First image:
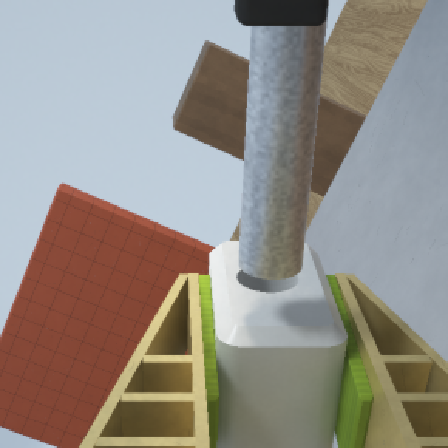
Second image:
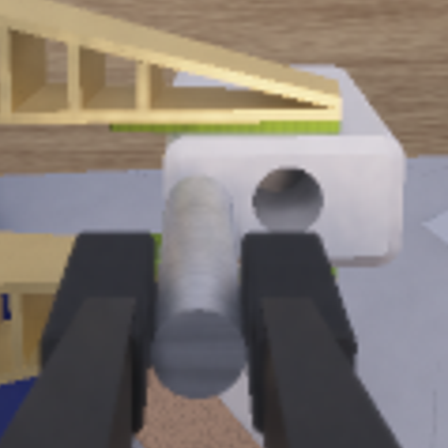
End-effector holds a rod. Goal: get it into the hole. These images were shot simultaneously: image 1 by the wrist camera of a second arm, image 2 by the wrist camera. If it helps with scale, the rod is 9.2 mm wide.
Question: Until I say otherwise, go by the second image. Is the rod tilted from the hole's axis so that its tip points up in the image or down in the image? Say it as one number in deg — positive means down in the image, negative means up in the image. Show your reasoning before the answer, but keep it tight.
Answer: Tip at (199, 207)
50 mm back along its center line: (198, 344)
If it were straight, that would be at (198, 341)
The difference has a component of 2.7 px down in the image
At about 9.61 px/mm, that's 2.7 / 9.61 = 0.3 mm
Its rear end leans asin(0.3 / 50) = 0° that way
=> 0

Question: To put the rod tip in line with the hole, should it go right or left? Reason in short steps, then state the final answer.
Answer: Tip at (199, 207), hole at (288, 201)
Gap along the axis ≈ 8.6 mm
Pushed straight in, it lands at (199, 191)
Its miss has a component of 89.2 px left
Scale that way ≈ 6.96 px/mm
Offset = 89.2 / 6.96 = 12.8 mm
=> Right

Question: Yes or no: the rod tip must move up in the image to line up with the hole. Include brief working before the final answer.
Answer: Tip at (199, 207), hole at (288, 201)
Gap along the axis ≈ 8.6 mm
Pushed straight in, it lands at (199, 191)
Its miss has a component of 9.4 px up in the image
Scale that way ≈ 6.74 px/mm
Offset = 9.4 / 6.74 = 1.4 mm
=> No
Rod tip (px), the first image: (270, 264)
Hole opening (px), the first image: (267, 277)
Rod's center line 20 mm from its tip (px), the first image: (280, 128)
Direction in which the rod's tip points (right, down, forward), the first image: [-0.01, 0.85, 0.52]
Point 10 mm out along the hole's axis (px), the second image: (293, 220)
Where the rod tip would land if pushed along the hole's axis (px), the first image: (266, 316)

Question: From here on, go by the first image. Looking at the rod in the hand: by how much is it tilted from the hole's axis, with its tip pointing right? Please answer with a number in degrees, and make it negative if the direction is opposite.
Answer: 0
